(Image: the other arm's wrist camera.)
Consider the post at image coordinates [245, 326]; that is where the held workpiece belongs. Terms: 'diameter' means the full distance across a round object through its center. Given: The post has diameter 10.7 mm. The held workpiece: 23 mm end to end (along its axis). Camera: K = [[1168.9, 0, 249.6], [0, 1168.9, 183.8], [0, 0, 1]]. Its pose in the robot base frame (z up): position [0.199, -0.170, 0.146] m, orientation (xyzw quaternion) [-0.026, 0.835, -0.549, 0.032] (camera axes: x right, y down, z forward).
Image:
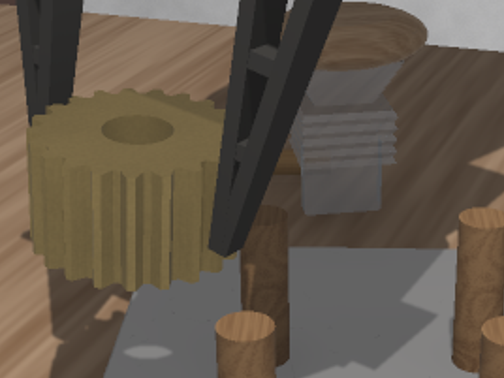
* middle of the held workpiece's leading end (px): (137, 236)
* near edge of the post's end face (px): (247, 341)
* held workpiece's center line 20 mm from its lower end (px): (137, 144)
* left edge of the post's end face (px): (215, 327)
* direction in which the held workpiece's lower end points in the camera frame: [-0.05, 0.89, 0.45]
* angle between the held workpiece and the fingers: 6°
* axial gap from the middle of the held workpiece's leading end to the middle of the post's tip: 5.1 mm
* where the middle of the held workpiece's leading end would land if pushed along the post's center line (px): (138, 258)

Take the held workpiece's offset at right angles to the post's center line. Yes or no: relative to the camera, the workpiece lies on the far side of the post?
Yes

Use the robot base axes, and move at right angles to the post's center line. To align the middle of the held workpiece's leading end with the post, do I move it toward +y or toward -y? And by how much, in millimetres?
+y, 25.6 mm

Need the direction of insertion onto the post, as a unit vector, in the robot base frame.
[0.00, 0.00, -1.00]

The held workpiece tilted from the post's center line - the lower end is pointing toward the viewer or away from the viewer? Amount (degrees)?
away, 4°

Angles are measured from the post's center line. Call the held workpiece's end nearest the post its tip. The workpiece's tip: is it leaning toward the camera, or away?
away

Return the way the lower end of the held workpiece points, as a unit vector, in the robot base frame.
[0.07, -0.05, -1.00]

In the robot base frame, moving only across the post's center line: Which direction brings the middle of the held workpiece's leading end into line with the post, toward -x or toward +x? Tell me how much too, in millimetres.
-x, 23.5 mm

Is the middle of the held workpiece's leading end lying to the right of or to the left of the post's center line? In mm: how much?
left, 19.4 mm

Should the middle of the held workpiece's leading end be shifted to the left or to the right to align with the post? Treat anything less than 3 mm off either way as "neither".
right

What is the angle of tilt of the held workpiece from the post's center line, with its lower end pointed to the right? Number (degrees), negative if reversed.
-4
